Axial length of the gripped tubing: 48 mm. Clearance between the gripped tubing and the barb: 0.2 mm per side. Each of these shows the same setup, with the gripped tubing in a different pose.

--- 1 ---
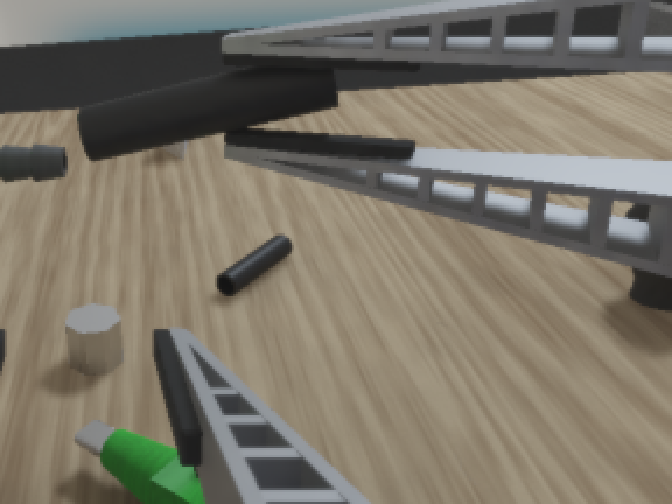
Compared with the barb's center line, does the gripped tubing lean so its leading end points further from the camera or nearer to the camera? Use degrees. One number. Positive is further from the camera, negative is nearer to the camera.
4
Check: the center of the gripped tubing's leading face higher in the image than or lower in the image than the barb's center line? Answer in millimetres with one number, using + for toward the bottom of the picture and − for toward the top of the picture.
-5.3
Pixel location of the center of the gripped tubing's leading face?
(86, 135)
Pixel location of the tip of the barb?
(64, 162)
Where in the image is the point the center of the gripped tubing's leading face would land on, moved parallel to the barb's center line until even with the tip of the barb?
(61, 136)
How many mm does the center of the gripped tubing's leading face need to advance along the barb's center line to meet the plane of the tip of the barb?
5.0 mm

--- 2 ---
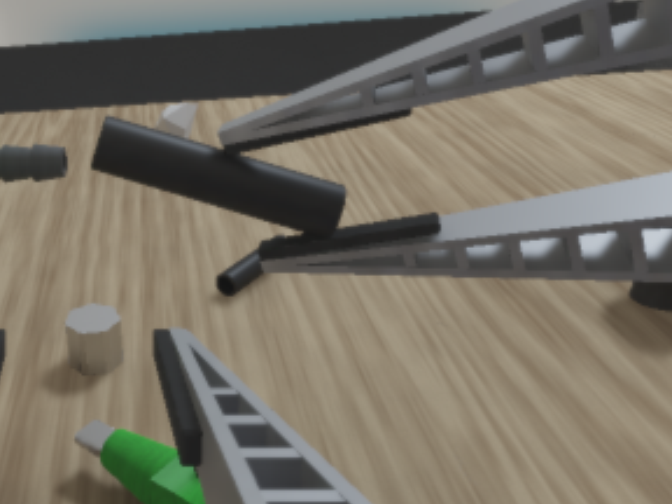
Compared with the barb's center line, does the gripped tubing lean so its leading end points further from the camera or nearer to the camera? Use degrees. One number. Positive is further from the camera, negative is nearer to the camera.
-7
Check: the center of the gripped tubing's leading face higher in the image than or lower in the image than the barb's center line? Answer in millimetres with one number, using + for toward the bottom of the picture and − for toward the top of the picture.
-3.9
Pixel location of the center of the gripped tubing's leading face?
(98, 142)
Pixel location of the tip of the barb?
(64, 162)
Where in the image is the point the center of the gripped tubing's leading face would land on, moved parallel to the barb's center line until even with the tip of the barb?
(59, 143)
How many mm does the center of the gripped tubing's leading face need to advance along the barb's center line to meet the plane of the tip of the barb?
7.8 mm

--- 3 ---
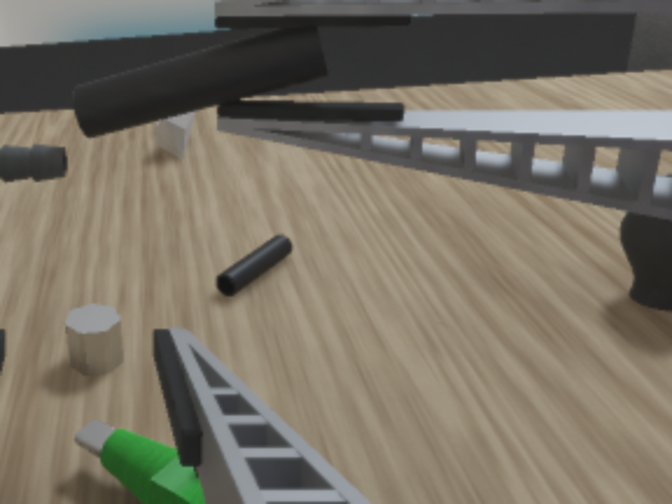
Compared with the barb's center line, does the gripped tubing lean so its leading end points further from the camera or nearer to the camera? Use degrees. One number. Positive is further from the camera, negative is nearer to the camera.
8
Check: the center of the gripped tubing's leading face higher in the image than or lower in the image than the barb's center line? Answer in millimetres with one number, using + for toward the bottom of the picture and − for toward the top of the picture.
-10.0
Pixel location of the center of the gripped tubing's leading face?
(82, 112)
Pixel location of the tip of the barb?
(64, 162)
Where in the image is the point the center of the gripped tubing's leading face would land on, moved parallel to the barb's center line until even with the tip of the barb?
(64, 113)
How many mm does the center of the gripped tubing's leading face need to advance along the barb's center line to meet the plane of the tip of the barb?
3.8 mm

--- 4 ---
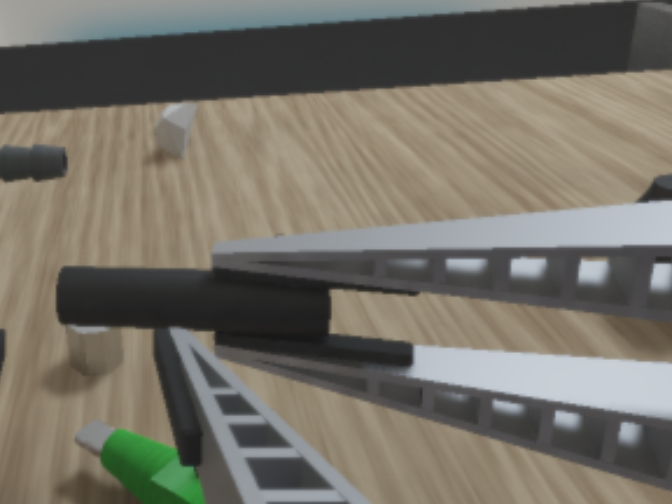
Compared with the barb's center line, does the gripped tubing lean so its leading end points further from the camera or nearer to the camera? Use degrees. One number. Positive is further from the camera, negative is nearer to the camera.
1
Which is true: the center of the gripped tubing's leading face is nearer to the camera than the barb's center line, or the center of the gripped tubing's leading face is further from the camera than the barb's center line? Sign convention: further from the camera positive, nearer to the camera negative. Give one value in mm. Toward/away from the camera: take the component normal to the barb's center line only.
-10.7
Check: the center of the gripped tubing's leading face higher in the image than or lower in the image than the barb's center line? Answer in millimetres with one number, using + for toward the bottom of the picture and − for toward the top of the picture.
26.1
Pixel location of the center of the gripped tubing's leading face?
(62, 295)
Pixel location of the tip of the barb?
(64, 162)
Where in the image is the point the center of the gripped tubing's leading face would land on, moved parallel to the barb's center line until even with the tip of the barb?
(54, 295)
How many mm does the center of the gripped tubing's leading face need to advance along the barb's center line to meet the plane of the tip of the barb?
1.5 mm

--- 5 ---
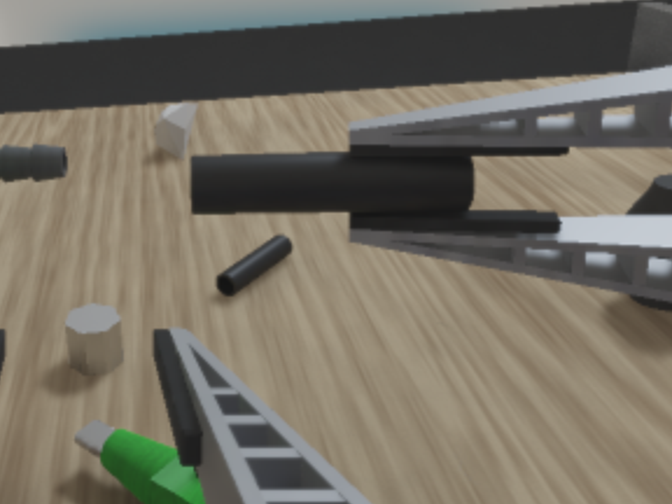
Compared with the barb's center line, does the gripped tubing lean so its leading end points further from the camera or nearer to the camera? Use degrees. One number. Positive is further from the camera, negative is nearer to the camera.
0
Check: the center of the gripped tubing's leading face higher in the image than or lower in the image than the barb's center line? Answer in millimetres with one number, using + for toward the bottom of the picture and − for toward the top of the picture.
5.1
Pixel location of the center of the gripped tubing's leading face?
(191, 185)
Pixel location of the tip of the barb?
(64, 162)
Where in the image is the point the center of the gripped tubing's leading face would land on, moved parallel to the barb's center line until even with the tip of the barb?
(56, 187)
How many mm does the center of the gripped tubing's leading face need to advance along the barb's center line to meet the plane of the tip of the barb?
25.9 mm

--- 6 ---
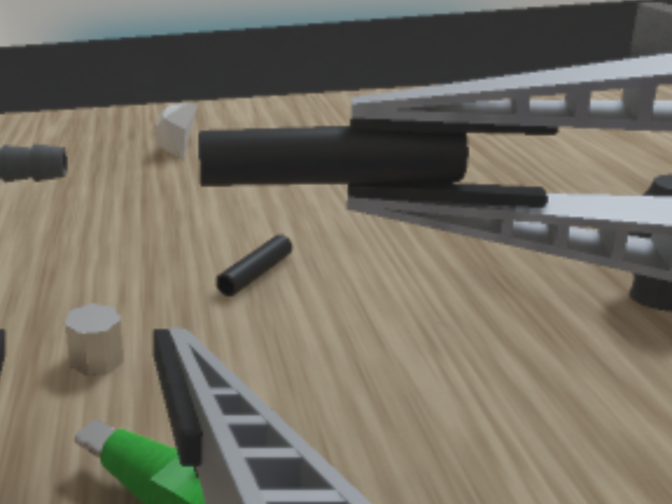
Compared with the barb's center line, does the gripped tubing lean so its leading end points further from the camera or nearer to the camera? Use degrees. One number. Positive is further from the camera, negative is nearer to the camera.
0
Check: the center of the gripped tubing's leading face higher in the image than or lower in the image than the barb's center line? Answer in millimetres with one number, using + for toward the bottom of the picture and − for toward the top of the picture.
0.0
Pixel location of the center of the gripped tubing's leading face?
(199, 158)
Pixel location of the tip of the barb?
(64, 162)
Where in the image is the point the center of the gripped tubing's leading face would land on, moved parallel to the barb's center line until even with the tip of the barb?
(64, 162)
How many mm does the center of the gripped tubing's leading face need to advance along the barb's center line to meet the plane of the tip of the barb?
27.3 mm

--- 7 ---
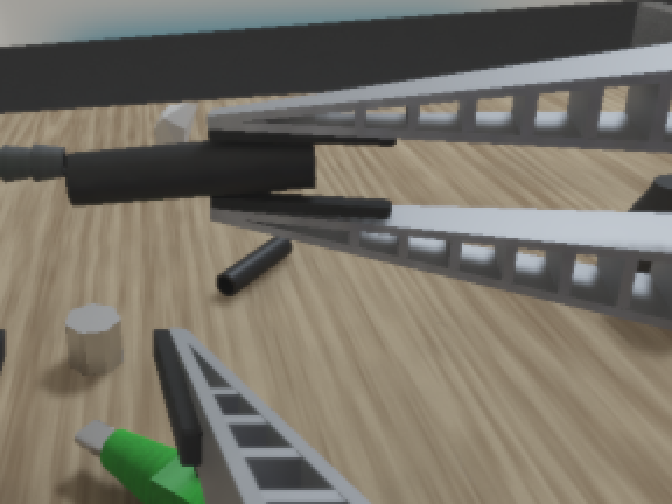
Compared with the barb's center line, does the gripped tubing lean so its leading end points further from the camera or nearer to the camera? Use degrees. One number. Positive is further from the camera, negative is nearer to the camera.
1
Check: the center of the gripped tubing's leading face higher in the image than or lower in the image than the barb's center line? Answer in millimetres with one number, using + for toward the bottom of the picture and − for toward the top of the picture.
3.6
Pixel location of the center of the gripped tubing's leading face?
(70, 179)
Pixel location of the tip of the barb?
(64, 162)
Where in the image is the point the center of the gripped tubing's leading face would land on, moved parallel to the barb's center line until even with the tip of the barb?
(65, 180)
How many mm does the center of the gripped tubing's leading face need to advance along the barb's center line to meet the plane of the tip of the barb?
1.1 mm

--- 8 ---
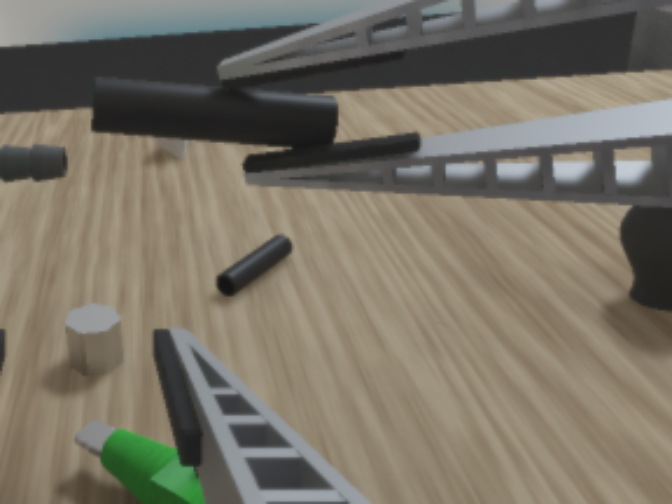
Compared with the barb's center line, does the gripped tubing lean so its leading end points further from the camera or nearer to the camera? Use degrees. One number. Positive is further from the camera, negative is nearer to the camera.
-9
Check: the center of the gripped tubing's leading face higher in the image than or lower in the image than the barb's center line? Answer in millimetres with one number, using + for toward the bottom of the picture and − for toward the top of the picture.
-11.5
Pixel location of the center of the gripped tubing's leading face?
(92, 104)
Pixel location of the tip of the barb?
(64, 162)
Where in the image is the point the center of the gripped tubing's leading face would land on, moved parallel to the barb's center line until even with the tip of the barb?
(63, 105)
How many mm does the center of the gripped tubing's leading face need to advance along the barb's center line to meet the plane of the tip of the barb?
6.2 mm
